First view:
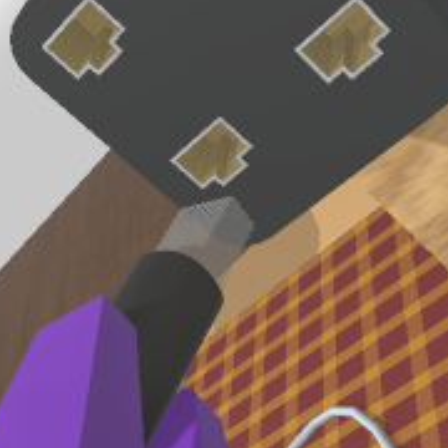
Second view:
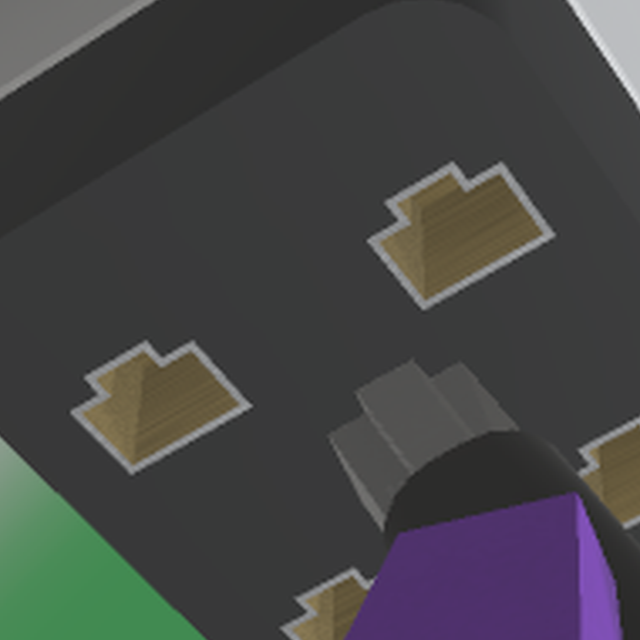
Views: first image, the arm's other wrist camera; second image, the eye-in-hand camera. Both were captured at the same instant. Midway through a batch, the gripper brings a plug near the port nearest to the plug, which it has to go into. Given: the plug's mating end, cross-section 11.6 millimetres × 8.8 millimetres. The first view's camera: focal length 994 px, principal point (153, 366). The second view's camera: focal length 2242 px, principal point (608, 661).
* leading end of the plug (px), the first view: (217, 215)
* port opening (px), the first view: (211, 153)
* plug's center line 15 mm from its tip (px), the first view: (180, 281)
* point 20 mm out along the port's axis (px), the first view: (196, 215)
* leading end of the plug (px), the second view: (410, 429)
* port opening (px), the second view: (461, 237)
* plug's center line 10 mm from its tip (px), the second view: (456, 490)
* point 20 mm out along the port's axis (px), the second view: (470, 376)
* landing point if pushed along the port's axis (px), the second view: (404, 258)
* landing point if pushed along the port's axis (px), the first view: (234, 140)
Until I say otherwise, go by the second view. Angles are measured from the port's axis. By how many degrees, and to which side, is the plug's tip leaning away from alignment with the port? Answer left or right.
19 degrees, left
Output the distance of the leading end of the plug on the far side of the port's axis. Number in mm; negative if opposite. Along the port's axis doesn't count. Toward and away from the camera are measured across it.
1.8
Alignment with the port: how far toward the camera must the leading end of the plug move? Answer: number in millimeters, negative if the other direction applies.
1.8
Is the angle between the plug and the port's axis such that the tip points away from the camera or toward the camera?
away
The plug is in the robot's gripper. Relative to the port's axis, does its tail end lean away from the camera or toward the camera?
toward
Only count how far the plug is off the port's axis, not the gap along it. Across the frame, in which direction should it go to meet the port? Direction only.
right
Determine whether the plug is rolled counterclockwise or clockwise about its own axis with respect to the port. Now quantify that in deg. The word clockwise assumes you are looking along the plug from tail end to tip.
13 degrees clockwise
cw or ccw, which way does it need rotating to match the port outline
ccw
